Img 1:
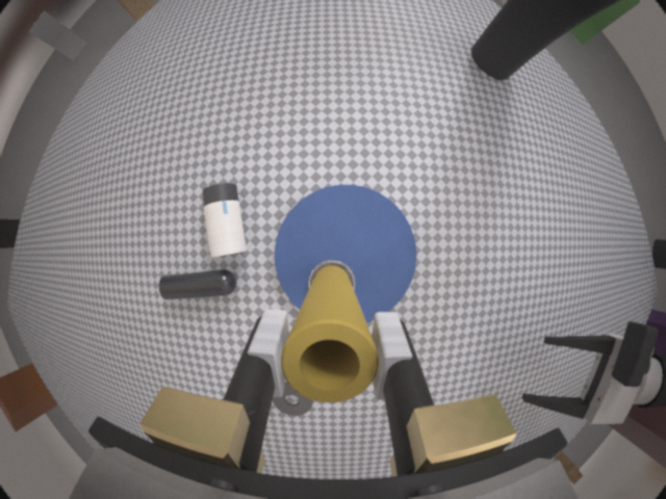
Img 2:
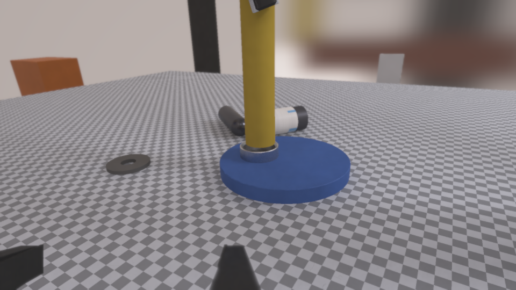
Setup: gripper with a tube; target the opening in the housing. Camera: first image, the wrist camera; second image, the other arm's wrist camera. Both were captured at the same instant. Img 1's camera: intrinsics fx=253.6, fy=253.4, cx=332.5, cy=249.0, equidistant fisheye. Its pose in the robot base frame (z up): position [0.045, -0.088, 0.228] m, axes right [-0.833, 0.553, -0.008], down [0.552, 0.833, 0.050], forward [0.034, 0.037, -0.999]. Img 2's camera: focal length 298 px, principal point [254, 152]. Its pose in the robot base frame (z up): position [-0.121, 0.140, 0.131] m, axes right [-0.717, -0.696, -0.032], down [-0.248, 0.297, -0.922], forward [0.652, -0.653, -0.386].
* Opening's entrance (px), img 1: [331, 284]
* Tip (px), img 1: [331, 283]
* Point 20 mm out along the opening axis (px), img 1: [331, 289]
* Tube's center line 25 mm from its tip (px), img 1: [331, 289]
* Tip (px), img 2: [260, 142]
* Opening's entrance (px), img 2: [259, 144]
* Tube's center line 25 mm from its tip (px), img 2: [259, 117]
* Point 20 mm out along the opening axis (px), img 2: [258, 125]
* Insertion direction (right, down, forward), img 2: [0.03, 0.92, 0.39]
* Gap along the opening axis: 3 mm
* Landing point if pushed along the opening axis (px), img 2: [260, 144]
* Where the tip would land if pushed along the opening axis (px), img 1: [331, 282]

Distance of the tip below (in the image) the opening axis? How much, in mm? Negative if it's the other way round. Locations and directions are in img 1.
-1

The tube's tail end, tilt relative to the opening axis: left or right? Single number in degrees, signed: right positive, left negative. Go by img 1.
0

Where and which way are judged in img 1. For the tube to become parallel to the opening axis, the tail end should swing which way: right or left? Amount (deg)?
0°
